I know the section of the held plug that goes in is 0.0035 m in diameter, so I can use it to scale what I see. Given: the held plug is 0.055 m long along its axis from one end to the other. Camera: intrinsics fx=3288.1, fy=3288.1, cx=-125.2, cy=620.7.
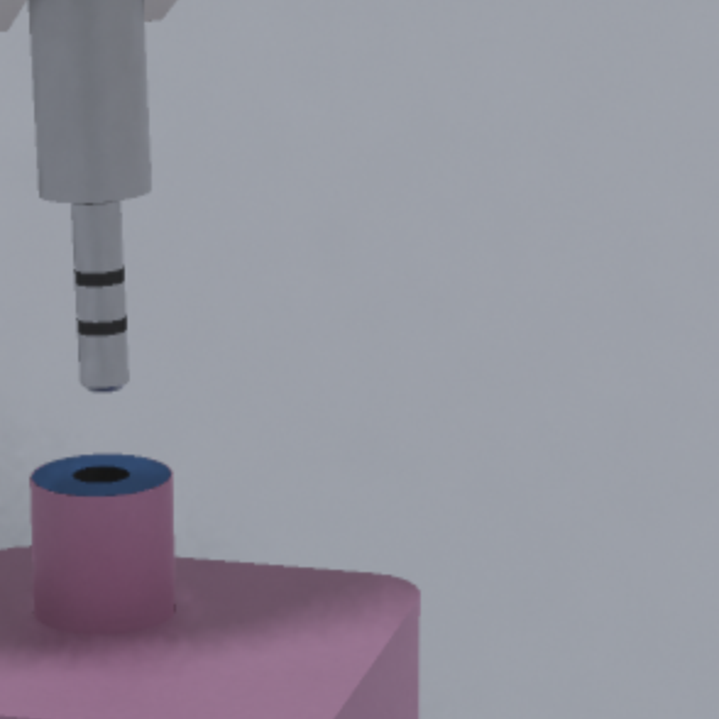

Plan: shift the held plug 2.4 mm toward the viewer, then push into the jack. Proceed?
No. That move goes the wrong way. Swing the held plug's upper end 2° toward the viewer, pivoting on its leading end. Move the held plug 2.4 mm away from the viewer. Then push it straight in.
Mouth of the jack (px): [101, 475]
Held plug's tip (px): [105, 388]
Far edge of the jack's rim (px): [101, 466]
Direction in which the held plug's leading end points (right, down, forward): [0.07, 0.95, 0.30]
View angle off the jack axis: 72°
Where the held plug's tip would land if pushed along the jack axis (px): [107, 485]
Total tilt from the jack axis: 3°
